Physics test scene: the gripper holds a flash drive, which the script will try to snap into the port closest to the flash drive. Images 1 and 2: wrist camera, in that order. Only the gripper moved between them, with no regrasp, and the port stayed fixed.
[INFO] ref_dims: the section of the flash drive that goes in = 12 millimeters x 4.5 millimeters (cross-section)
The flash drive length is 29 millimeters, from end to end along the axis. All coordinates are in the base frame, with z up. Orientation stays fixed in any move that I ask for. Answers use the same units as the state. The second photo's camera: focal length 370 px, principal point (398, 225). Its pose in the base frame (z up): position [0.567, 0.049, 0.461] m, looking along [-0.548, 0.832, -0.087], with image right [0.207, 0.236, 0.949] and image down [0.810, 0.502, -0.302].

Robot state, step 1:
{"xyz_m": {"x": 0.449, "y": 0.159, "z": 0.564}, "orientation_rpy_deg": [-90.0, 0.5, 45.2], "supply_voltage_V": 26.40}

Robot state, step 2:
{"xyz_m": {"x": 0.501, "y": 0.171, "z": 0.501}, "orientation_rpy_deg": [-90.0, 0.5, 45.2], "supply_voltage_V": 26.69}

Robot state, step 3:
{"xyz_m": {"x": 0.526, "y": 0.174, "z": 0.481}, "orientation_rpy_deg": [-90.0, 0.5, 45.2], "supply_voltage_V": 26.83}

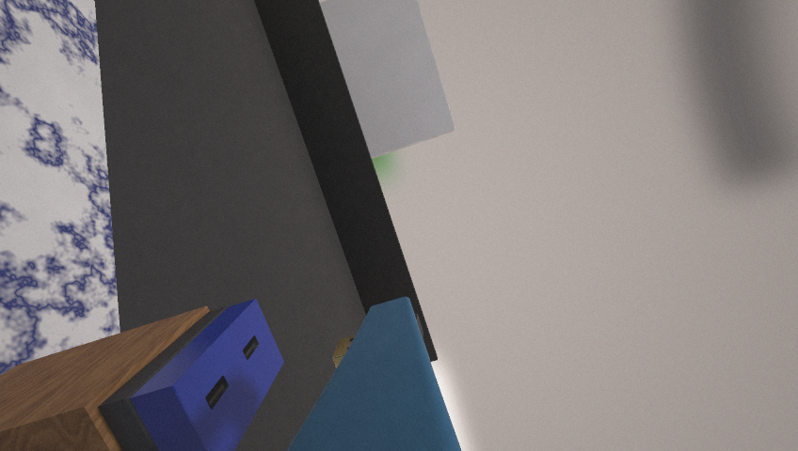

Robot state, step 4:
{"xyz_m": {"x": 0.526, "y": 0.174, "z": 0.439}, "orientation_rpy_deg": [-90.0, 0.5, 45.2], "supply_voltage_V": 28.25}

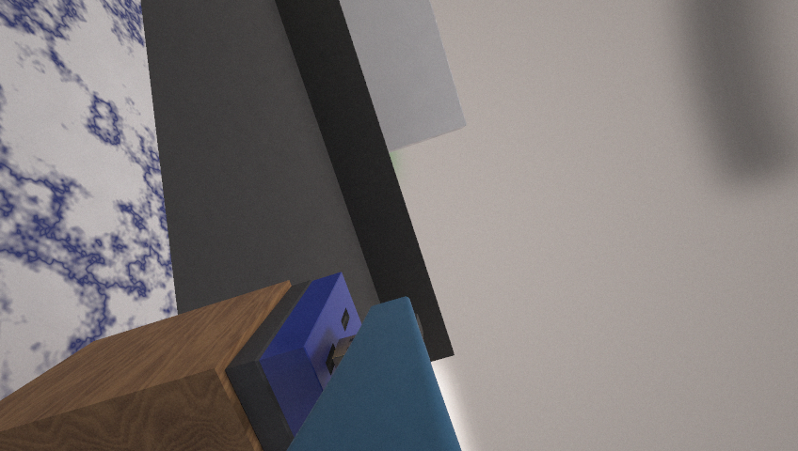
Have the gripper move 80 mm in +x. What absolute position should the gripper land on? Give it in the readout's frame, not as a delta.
{"x": 0.606, "y": 0.174, "z": 0.439}
